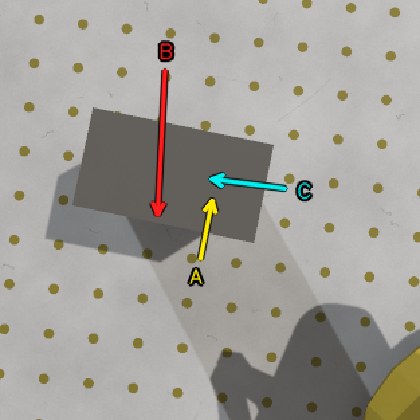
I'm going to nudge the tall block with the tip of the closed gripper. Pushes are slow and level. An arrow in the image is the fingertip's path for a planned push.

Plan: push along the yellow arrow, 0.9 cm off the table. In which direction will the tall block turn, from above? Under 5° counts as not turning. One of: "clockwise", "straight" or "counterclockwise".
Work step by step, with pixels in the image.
The push goes from (200, 258) to (212, 200).
In the image, it goes mostly up.
The center of mass is at (175, 176).
The push's line passes right of the center of mass.
Pushing up, right of the center of mass, turns it counterclockwise.
Answer: counterclockwise
